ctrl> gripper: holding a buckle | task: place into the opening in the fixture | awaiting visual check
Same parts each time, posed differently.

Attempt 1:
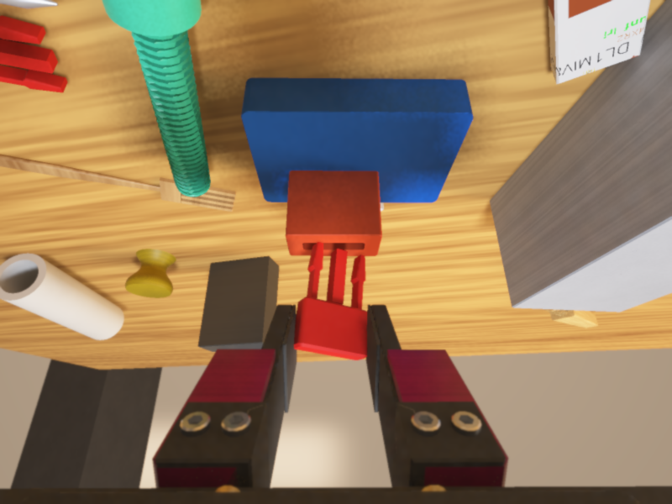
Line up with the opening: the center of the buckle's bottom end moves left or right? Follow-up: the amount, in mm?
Left, 2.3 mm
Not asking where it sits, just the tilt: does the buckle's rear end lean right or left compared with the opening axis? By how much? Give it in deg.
Left, 5°
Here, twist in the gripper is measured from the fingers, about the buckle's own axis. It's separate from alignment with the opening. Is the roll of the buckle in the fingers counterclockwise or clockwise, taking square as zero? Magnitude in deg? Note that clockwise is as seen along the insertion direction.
Clockwise, 27°

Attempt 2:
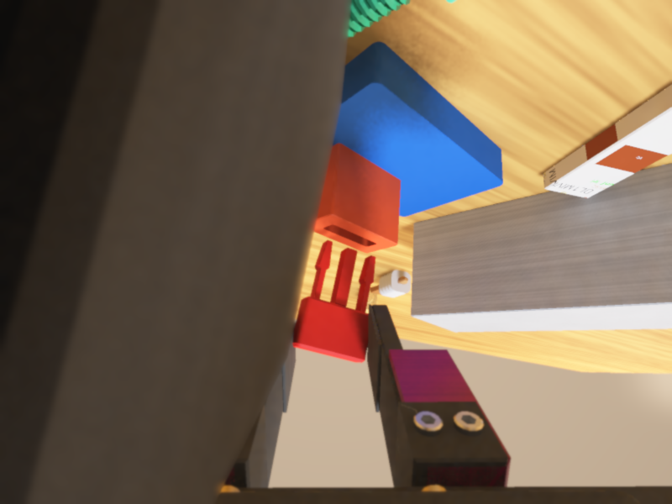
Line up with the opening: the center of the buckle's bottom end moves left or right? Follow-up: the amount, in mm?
Right, 0.1 mm
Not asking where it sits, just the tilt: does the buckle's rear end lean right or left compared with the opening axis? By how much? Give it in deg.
Left, 6°
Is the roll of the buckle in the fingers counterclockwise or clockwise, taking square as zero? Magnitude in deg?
Clockwise, 23°

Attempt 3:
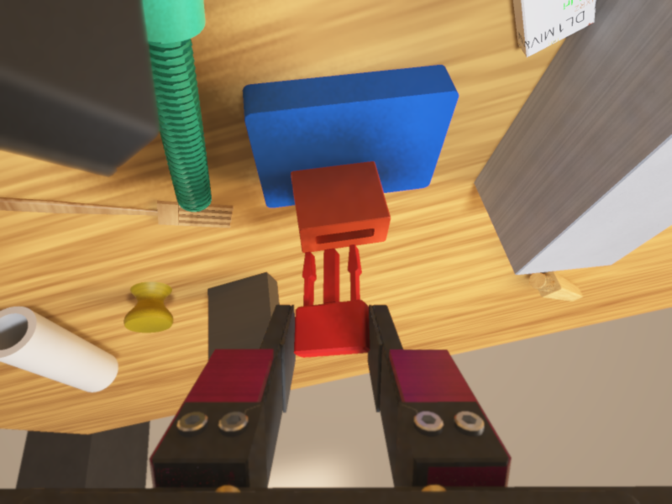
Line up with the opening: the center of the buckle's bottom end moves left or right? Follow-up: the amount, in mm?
Right, 6.8 mm
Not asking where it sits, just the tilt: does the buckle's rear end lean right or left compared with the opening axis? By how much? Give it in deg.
Left, 10°
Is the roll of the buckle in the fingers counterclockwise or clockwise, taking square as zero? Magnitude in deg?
Counterclockwise, 21°

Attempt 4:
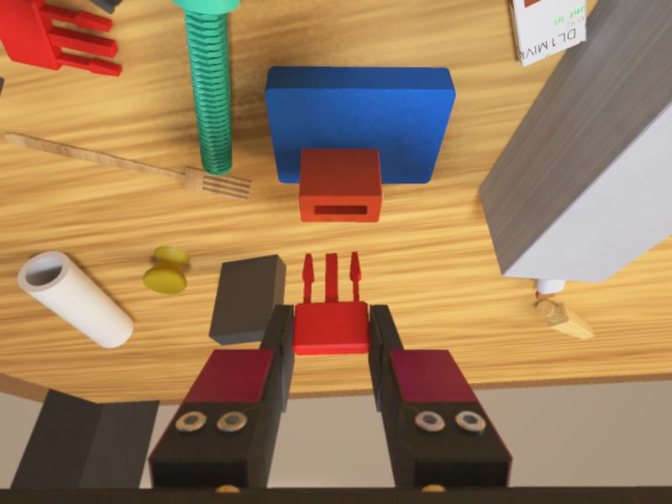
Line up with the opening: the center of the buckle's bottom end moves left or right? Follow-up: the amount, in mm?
Right, 3.9 mm
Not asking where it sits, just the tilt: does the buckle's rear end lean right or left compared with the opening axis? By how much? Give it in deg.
0°
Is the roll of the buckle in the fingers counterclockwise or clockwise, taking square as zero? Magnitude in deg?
Counterclockwise, 5°

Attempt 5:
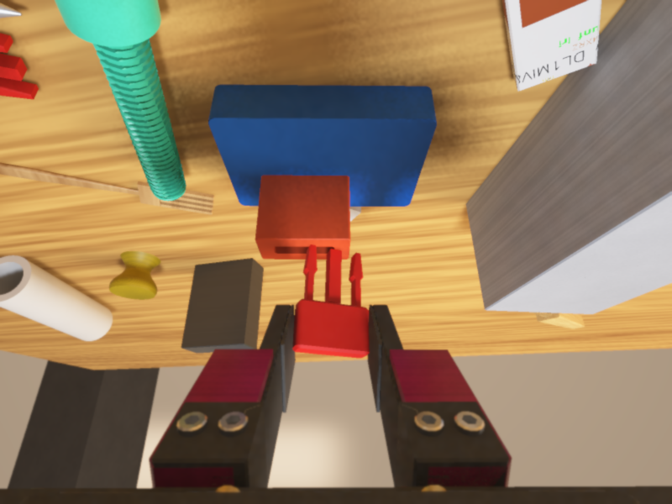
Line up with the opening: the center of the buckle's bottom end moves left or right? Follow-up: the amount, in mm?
Left, 12.6 mm
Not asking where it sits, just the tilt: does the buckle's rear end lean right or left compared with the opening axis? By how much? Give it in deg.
Left, 1°
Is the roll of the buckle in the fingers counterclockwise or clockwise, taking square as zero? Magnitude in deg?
Clockwise, 18°

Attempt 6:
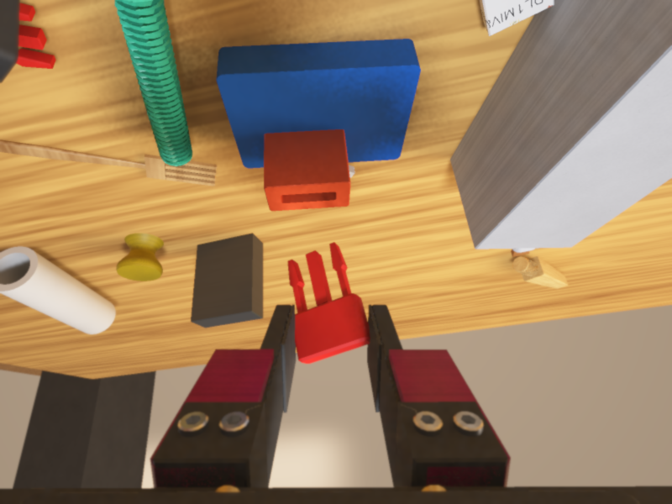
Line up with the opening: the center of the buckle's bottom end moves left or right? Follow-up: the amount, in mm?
Left, 0.5 mm
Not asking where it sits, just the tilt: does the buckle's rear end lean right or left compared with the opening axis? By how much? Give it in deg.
Right, 8°
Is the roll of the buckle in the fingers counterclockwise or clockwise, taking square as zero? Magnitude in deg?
Counterclockwise, 23°
